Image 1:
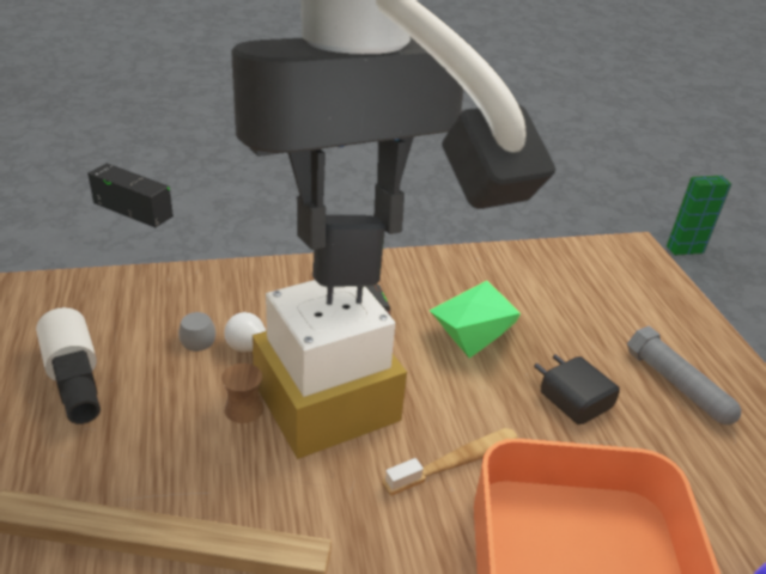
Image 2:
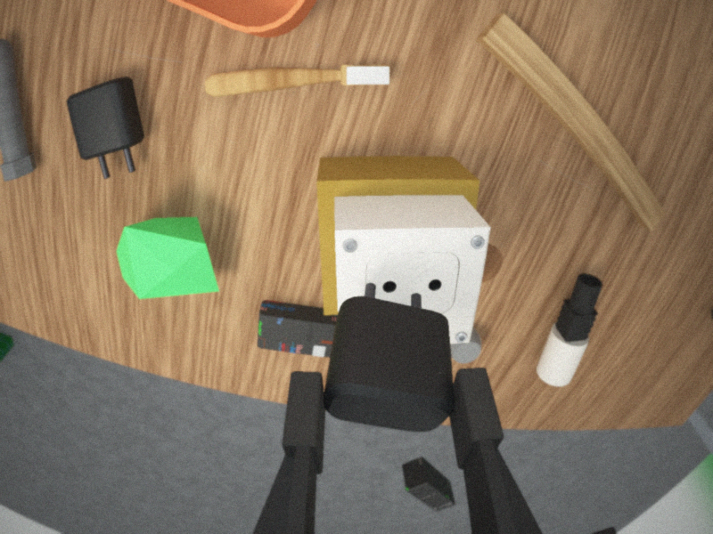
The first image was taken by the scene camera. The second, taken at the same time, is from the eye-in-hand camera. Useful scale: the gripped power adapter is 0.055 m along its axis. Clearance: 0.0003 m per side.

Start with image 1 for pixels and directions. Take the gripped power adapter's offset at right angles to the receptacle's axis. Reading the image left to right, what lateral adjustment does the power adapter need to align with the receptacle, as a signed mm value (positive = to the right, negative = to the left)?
-7.1 mm

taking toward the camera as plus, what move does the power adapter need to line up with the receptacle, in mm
+4.1 mm

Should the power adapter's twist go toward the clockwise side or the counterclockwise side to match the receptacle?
counterclockwise

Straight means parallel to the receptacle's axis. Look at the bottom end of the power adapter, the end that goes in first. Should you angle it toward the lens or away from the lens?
away

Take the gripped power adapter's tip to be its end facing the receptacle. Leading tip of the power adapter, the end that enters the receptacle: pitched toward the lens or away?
Toward the lens

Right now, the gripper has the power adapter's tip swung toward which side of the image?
Left

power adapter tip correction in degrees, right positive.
2

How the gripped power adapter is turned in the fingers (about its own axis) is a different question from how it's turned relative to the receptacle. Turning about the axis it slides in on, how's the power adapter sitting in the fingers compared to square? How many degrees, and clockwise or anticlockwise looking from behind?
13 degrees clockwise

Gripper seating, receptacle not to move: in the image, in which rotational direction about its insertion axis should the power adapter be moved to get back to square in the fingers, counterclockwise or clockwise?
Counterclockwise

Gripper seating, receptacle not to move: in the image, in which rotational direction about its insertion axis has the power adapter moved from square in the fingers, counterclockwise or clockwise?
Clockwise
